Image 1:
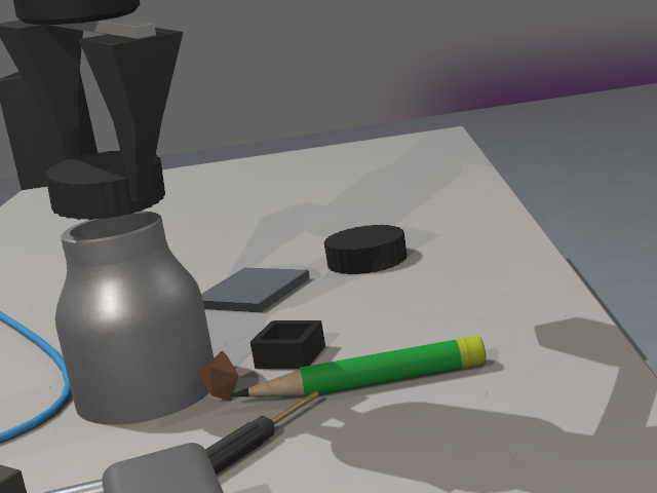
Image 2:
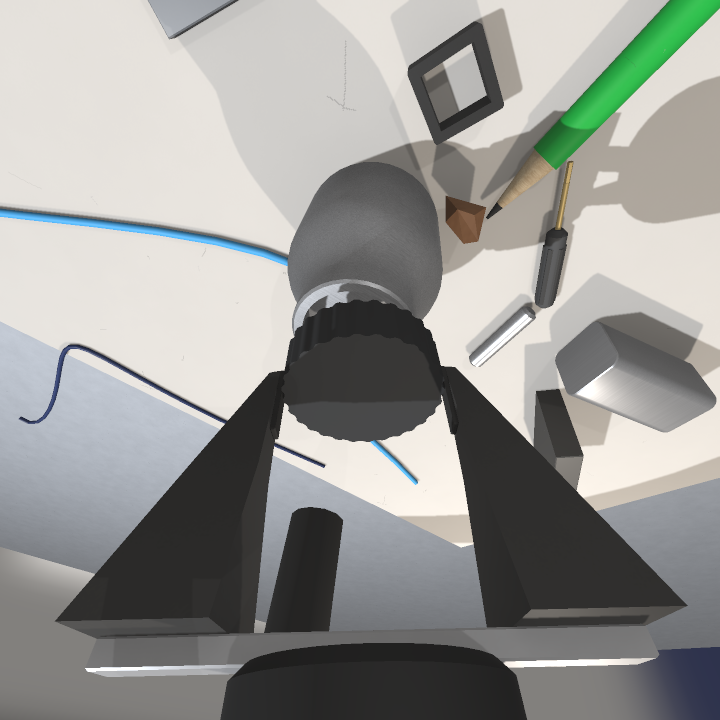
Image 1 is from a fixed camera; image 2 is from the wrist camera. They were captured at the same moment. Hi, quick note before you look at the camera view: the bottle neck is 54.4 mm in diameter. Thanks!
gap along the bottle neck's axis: 1.46 cm
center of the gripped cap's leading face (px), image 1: (109, 200)
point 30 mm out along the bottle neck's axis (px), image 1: (99, 171)
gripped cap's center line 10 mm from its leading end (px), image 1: (106, 182)
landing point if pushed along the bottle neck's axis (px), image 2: (365, 337)
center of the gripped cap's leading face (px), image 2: (362, 360)
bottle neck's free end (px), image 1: (111, 225)
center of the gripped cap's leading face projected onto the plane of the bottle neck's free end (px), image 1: (114, 226)
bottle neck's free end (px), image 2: (353, 335)
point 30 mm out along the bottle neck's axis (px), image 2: (344, 386)

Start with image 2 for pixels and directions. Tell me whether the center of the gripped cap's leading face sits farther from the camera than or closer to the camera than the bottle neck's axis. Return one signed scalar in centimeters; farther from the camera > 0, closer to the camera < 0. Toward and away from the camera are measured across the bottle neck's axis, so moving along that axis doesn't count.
0.00

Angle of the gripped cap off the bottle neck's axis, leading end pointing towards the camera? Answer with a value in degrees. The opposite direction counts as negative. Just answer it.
-1
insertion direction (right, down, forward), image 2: [0.10, -0.69, 0.71]

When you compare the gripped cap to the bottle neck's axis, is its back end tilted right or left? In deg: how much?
7° right

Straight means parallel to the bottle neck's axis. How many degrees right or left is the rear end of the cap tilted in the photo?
7° right.
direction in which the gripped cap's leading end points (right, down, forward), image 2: [-0.02, -0.69, 0.72]
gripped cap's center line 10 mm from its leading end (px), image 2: (362, 378)

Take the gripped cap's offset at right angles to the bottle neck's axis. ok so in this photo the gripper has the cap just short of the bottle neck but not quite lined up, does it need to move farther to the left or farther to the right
farther to the left

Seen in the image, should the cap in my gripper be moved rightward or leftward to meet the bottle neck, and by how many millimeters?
Leftward, 5.3 mm
